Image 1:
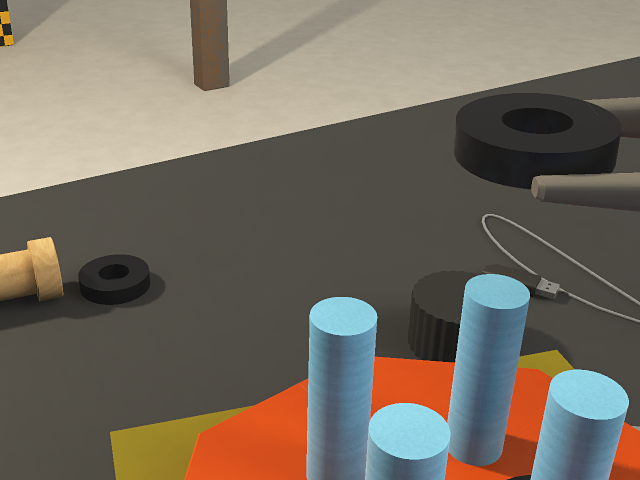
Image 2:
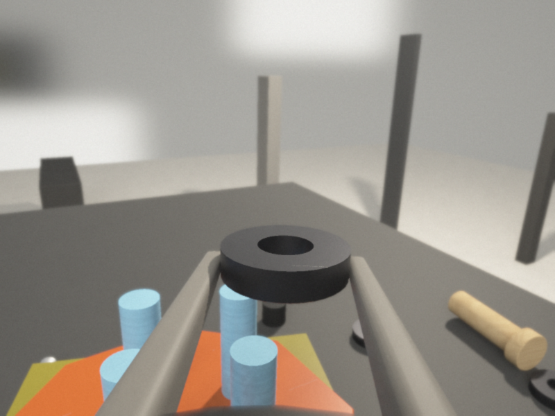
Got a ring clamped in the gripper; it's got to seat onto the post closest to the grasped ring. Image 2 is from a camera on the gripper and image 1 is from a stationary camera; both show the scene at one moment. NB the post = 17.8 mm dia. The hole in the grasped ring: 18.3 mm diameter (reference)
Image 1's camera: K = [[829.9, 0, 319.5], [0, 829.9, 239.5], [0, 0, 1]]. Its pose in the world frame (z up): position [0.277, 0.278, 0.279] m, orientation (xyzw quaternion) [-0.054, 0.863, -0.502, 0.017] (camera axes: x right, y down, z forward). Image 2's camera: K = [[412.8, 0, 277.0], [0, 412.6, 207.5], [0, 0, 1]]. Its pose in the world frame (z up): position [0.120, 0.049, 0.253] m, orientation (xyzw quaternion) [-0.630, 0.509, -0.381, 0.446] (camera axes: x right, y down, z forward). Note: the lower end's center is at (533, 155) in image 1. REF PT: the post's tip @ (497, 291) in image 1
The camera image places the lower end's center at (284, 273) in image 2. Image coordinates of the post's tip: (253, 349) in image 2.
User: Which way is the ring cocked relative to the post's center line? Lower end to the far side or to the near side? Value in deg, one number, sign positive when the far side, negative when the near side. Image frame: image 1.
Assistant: 1.0

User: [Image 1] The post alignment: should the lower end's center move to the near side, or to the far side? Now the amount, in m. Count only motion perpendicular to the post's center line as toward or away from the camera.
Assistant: Near side, 0.0124 m

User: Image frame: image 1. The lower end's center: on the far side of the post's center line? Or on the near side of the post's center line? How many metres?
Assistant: Far side, 0.0124 m

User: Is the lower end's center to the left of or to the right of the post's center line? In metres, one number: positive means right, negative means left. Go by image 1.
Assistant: 0.0037

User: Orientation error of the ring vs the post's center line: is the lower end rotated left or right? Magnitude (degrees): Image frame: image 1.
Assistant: Right, 2.7°
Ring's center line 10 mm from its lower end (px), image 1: (537, 120)
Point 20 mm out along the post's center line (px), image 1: (507, 227)
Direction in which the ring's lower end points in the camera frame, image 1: [0.03, 0.87, 0.50]
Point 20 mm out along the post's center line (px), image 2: (254, 303)
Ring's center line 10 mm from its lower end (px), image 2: (285, 244)
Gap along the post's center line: 0.0362 m
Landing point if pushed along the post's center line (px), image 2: (281, 364)
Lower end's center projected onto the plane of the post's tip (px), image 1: (514, 270)
